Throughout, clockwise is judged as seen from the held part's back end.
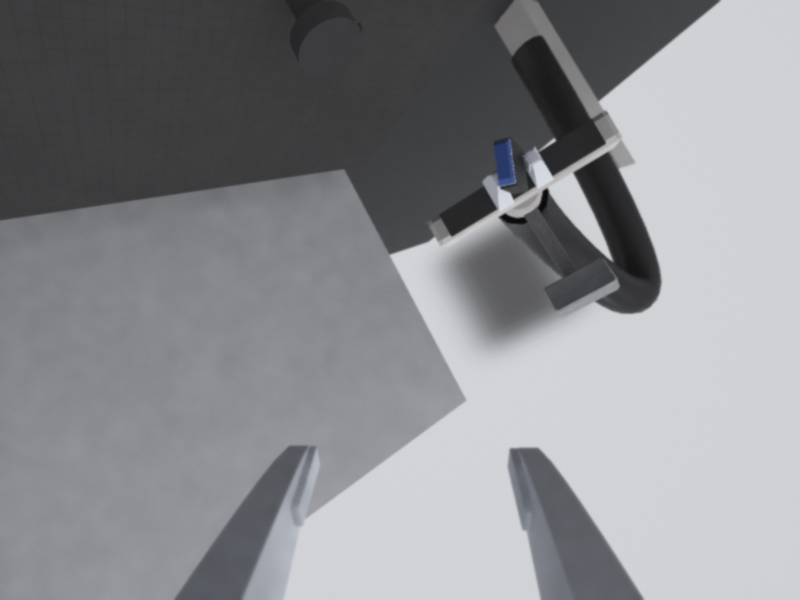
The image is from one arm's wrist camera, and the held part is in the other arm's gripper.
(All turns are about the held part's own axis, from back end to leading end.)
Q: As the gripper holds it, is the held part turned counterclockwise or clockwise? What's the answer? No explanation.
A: counterclockwise
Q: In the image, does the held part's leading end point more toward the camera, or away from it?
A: toward
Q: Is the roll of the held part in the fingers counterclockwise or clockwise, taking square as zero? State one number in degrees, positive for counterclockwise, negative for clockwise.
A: 22
